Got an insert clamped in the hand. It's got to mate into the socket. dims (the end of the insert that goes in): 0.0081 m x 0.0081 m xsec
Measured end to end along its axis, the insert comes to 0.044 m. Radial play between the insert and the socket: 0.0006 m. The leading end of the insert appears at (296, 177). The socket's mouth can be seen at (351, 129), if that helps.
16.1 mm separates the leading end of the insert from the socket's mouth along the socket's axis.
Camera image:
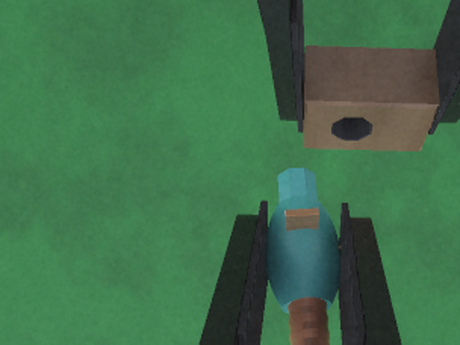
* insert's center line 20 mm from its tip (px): (303, 261)
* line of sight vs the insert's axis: 58°
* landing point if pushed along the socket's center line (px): (298, 115)
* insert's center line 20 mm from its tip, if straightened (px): (293, 263)
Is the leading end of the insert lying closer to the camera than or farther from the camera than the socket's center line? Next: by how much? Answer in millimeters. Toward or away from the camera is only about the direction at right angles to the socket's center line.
5 mm closer
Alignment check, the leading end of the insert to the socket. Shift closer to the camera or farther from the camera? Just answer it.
farther
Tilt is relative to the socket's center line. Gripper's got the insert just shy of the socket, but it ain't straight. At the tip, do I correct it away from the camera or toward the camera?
Toward
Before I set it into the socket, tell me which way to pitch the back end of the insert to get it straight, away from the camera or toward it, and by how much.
Away from the camera by 3°
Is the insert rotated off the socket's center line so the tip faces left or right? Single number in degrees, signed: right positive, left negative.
-6
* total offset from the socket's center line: 14 mm
